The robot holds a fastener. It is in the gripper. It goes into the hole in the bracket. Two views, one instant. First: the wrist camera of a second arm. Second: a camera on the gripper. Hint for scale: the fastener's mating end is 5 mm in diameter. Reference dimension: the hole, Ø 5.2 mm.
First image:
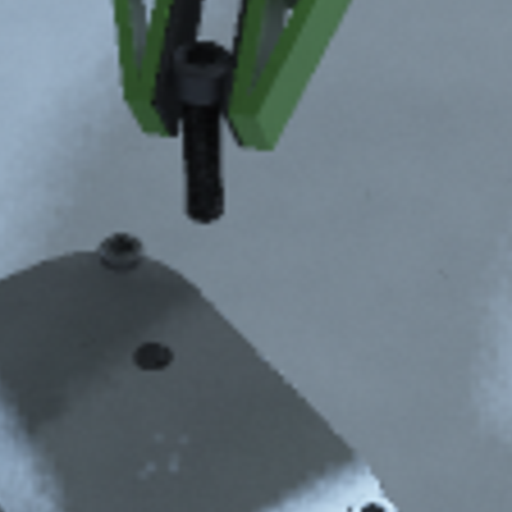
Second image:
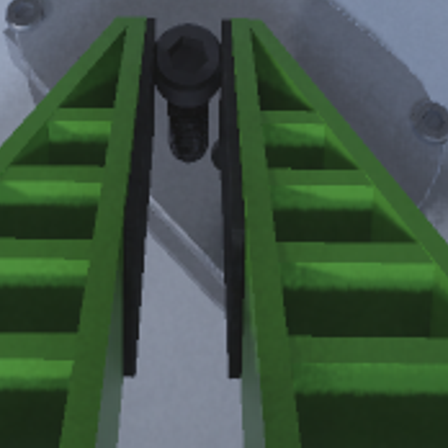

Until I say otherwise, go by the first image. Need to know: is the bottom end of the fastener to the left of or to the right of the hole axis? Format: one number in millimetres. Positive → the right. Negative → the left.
7
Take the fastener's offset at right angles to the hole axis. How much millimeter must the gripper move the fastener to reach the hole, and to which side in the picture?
7 mm to the left
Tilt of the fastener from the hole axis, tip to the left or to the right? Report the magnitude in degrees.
left, 0.5 degrees
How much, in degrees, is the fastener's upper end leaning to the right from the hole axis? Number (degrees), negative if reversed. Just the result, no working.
0.5
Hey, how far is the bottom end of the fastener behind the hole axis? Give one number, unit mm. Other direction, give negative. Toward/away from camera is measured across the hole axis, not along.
4
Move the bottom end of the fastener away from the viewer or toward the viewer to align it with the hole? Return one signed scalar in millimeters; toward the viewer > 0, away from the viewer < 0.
4
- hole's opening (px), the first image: (152, 356)
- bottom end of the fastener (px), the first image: (204, 211)
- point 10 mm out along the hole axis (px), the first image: (149, 297)
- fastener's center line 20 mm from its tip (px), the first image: (201, 85)
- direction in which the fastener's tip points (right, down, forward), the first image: [0.06, 0.87, 0.49]
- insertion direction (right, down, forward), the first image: [0.07, 0.88, 0.47]
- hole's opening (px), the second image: (228, 154)
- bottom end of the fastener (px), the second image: (188, 143)
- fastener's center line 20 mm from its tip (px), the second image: (188, 72)
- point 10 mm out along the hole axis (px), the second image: (231, 127)
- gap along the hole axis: 20 mm
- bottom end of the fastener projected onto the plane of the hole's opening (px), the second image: (187, 198)
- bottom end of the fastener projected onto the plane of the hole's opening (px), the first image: (208, 332)
